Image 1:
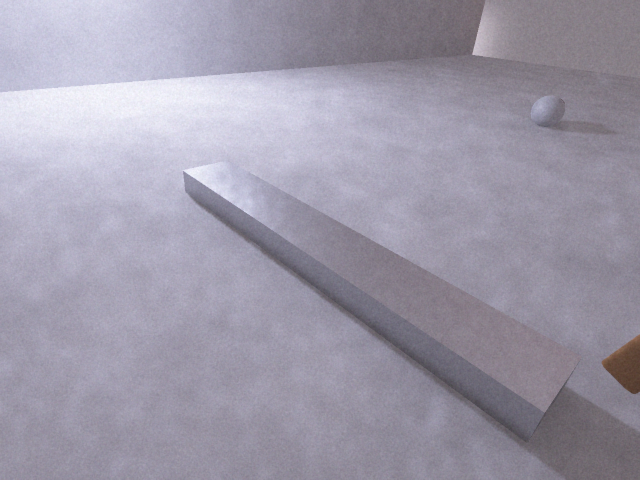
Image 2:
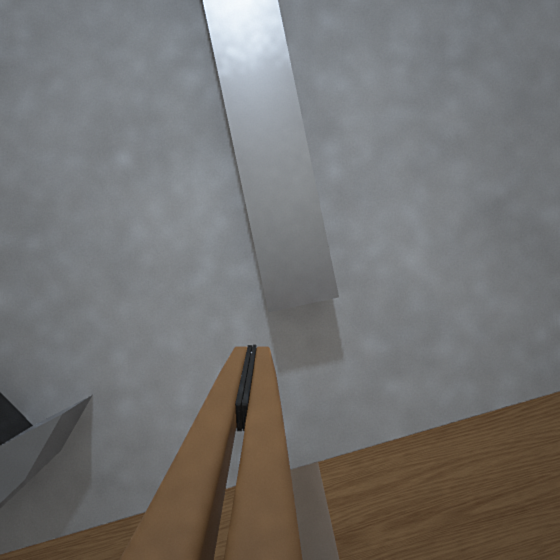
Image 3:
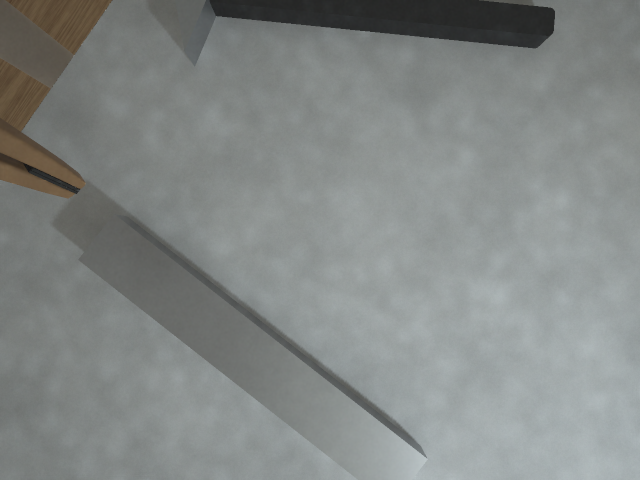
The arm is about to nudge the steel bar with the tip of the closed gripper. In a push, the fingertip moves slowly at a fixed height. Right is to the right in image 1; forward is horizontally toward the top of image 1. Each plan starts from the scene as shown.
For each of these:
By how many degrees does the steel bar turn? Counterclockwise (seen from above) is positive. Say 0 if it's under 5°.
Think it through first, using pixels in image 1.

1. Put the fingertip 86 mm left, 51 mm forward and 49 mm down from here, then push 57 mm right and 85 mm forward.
Center of mass: [320, 248]
Path: [302, 343] to [397, 247]
Looking along the push, its line passes 34 mm right of the center of mass.
Pushing on the right turns it counterclockwise.
Answer: 29

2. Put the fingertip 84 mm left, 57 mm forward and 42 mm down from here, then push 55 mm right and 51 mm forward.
Center of mass: [320, 248]
Path: [307, 322] to [408, 263]
Looking along the push, its line passes 45 mm right of the center of mass.
Pushing on the right turns it counterclockwise.
Answer: 21

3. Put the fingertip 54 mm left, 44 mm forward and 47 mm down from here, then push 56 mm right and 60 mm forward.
Center of mass: [320, 248]
Path: [378, 357] to [464, 277]
Looking along the push, its line passes 73 mm right of the center of mass.
Pushing on the right turns it counterclockwise.
Answer: 27

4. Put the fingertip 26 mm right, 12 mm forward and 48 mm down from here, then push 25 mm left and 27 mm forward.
Center of mass: [320, 248]
Path: [611, 438] to [510, 373]
The line of the push goes through the center of mass.
That leaves almost no lever to turn it.
Answer: 0
